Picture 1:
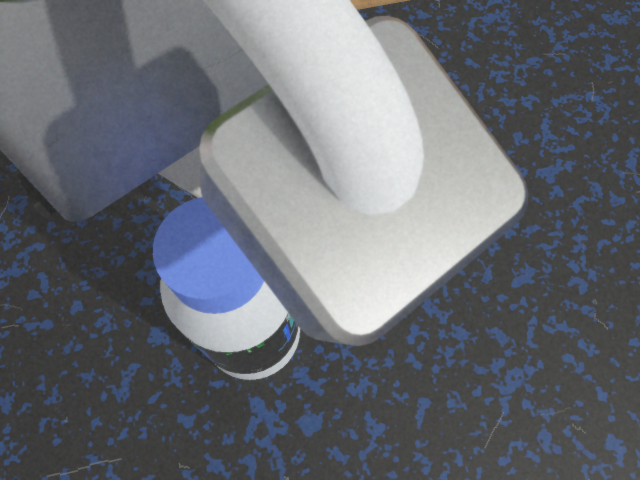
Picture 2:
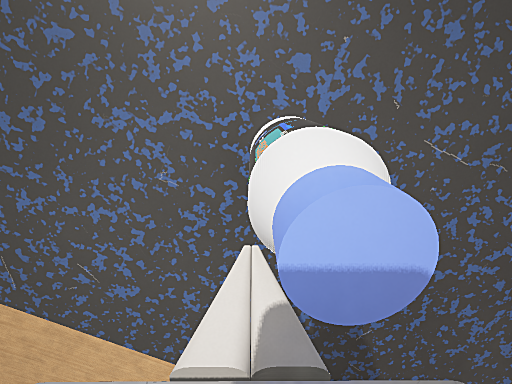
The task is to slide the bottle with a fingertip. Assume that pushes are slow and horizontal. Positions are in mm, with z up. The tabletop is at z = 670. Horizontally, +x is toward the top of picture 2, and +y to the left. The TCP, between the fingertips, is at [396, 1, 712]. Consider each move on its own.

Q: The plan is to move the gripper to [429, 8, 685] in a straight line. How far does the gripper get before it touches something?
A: About 13 mm

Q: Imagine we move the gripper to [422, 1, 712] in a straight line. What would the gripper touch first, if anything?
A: The bottle

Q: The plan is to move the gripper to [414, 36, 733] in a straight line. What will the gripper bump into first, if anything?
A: Nothing

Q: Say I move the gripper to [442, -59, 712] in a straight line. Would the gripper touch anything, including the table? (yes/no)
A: yes
